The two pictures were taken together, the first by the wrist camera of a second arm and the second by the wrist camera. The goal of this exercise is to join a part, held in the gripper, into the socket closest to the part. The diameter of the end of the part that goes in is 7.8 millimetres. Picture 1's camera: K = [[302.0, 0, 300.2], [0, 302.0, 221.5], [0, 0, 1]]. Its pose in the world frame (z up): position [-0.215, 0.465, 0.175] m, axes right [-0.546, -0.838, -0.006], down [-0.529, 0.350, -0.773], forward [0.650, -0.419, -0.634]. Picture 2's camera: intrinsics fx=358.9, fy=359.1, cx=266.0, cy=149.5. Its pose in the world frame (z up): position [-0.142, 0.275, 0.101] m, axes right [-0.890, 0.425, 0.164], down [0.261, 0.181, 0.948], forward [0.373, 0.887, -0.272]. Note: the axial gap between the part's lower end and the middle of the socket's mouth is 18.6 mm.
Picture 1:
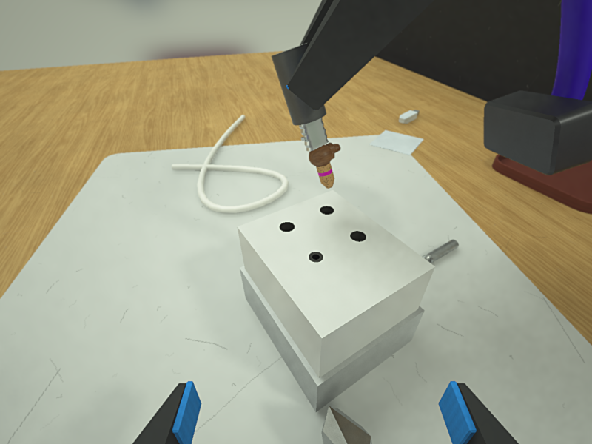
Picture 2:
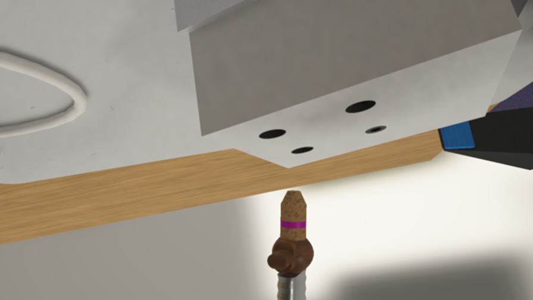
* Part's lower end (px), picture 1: [329, 186]
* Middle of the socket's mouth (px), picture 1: [326, 210]
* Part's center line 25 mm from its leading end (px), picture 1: [316, 143]
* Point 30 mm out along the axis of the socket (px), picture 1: [329, 165]
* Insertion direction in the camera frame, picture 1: [0.01, 0.77, 0.63]
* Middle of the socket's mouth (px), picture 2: [272, 134]
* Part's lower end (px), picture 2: [293, 191]
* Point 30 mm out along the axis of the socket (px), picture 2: [290, 231]
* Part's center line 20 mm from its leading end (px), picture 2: [292, 258]
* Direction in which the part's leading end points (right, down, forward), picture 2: [0.02, -1.00, 0.00]
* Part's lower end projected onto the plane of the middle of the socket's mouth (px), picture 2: [282, 132]
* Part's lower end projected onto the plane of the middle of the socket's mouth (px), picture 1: [327, 213]

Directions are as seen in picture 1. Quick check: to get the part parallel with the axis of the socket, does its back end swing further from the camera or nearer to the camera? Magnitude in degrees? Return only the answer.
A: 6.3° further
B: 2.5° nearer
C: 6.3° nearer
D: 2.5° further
C

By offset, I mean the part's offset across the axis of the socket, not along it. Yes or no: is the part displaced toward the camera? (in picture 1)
Yes

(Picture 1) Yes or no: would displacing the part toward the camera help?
No

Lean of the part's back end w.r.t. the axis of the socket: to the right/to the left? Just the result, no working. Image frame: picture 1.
Left

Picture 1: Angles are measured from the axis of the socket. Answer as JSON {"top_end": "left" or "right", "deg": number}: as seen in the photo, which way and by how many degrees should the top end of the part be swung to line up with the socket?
{"top_end": "right", "deg": 18.0}

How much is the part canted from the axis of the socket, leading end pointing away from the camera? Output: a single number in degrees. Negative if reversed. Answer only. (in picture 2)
-15.3

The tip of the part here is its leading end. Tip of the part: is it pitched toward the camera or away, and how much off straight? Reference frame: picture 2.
Toward, 15.3°

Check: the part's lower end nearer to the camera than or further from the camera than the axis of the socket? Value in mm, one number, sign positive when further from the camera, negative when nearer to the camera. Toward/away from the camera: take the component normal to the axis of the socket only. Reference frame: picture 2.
0
